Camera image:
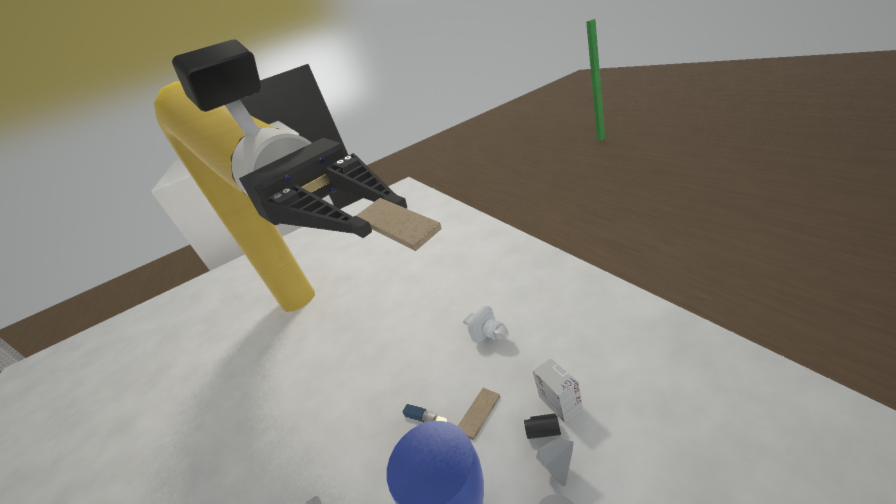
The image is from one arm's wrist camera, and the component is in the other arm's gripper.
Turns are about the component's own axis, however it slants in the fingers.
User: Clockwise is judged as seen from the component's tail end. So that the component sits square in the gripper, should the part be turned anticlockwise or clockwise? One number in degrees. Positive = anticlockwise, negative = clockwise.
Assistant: 4
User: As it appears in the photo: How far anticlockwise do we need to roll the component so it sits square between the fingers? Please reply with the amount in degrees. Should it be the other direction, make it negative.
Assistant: -4
